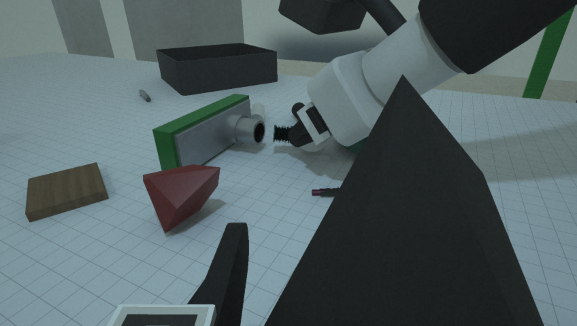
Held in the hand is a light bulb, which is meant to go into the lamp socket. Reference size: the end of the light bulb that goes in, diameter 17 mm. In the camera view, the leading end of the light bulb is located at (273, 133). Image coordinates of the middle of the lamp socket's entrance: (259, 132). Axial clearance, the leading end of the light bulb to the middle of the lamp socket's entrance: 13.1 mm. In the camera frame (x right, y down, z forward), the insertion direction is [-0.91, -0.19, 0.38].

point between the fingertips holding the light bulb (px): (303, 134)
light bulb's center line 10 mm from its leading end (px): (284, 134)
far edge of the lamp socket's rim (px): (263, 133)
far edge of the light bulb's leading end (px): (273, 133)
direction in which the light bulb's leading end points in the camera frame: [-1.00, -0.07, -0.06]
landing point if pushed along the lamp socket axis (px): (261, 131)

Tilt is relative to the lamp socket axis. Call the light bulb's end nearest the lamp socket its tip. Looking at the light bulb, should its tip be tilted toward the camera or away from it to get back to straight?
away

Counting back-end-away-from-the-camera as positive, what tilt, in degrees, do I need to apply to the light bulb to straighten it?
-26 degrees
